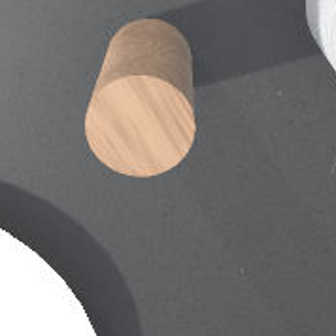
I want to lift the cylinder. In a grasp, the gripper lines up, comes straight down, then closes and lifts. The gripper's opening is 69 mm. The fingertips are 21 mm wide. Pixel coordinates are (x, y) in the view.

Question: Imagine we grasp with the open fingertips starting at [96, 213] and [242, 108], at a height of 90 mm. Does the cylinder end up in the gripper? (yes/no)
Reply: no
